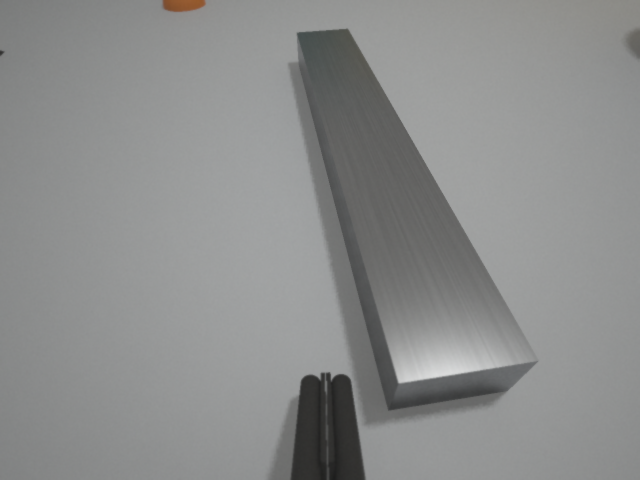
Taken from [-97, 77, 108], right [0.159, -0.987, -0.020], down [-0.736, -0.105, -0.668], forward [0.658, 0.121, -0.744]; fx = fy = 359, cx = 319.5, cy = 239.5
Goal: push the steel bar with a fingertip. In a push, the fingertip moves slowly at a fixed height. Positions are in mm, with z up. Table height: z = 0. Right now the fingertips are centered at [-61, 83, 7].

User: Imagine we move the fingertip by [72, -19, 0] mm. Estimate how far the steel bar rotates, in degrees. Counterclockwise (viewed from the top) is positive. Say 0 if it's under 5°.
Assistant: 14
